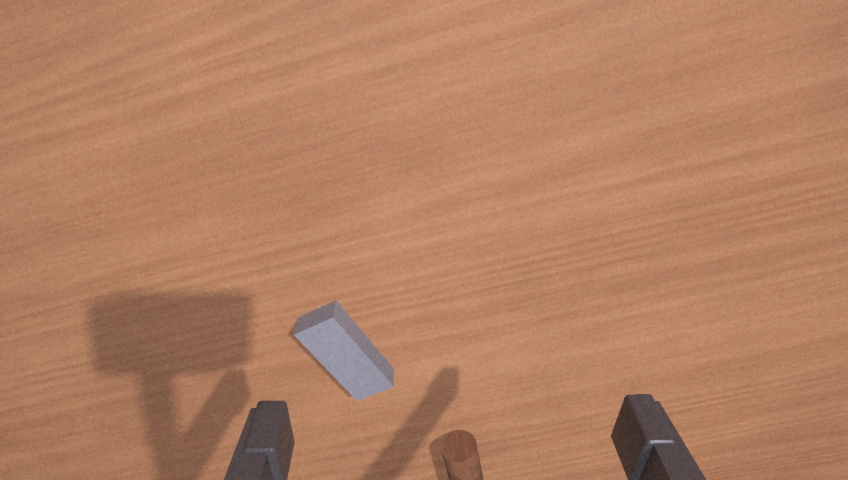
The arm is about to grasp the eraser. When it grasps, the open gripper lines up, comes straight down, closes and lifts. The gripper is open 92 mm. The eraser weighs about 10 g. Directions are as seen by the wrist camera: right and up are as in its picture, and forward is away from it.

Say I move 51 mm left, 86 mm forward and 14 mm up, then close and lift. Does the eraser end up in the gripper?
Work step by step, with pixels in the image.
Open fingertips: [229, 320] and [433, 318]
Their height above the table: 5 mm
Way in: clear.
The fingers overlap it by 6 mm from their tips.
Width at the pads: 26 mm
Once gripped, the pads press on it about 10° from head-on.
Weight: about 10 g
Center of mass: [347, 352], 21 mm horizontally from the middle of where it's gripped
The pads can hold that.
Answer: Yes.

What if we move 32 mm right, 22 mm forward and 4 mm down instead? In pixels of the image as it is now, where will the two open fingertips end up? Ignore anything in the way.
[407, 411] and [688, 406]

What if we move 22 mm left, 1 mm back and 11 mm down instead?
[210, 461] and [541, 454]

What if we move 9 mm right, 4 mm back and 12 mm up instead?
[321, 381] and [656, 376]
